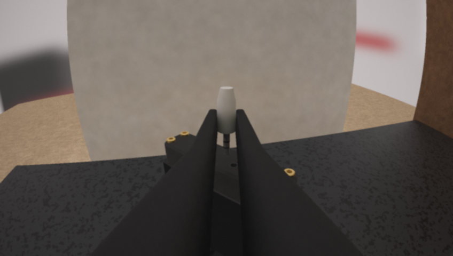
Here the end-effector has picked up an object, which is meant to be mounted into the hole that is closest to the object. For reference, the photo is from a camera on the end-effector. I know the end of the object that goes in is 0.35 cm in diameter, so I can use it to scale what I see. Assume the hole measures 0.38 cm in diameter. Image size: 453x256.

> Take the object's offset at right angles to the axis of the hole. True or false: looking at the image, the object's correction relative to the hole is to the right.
True

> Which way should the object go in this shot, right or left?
It should go right.

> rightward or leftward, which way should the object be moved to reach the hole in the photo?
rightward

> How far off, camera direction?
2.8 mm too close to the camera.

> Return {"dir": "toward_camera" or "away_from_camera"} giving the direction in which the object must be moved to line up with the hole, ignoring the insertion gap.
{"dir": "away_from_camera"}
